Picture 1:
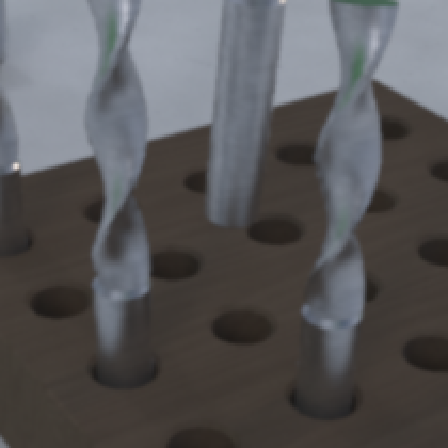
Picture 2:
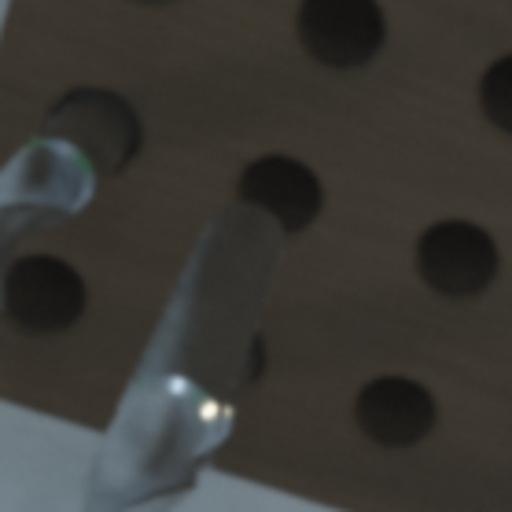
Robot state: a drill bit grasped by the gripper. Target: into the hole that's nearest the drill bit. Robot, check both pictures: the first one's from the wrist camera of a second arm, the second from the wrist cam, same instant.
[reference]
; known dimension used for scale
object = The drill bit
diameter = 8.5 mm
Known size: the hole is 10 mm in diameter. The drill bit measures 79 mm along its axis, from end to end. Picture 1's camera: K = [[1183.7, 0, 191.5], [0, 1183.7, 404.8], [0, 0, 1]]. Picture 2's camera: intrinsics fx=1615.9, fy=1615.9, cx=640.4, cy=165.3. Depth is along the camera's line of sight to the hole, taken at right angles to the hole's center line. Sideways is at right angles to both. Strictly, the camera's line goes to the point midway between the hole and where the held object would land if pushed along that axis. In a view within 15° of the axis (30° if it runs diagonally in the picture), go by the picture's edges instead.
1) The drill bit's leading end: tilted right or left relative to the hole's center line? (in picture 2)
Left
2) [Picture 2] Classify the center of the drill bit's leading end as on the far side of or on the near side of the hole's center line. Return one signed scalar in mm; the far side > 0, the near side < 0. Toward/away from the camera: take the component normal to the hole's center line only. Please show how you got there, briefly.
Picture 2: leading end at [245, 235], hole at [277, 198]
Picture 1: leading end at [231, 216], hole at [242, 323]
Let g be the gap along the axis, d the offset away from picture 2's camera, and s the offset to the right in picture 2
s ≈ -1.3 mm
In picture 2 it looks 4.9 mm out along the axis: 0.39 g + 0.92 d + 0.01 s = 4.9
In picture 1 it looks 16.2 mm out along the axis: 0.82 g - 0.5 d + 0.28 s = 16.2
Solving: g = 18.6 mm, d = -2.6 mm
=> -2.6
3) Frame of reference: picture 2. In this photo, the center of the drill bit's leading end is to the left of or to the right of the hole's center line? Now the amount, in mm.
1.3 mm left
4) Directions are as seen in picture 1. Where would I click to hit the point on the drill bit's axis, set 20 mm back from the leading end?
[244, 96]
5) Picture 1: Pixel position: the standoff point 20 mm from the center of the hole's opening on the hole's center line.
[246, 215]
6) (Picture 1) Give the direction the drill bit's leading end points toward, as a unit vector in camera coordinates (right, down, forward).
[-0.07, 0.75, 0.66]
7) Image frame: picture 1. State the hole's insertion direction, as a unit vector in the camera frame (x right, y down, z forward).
[-0.01, 0.78, 0.63]
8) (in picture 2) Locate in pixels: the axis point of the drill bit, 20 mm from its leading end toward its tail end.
[205, 331]
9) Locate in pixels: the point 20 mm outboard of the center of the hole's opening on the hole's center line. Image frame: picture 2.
[244, 266]
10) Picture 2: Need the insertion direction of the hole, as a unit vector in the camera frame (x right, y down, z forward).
[-0.04, -0.34, 0.94]
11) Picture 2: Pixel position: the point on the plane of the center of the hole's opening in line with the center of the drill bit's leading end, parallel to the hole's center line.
[277, 174]
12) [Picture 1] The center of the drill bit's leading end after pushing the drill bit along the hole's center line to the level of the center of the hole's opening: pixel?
[227, 317]
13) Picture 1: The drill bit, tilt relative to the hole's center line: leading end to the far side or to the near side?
Far side
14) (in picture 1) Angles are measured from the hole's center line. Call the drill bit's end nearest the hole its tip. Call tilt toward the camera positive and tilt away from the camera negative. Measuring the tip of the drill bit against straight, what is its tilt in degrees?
-3°
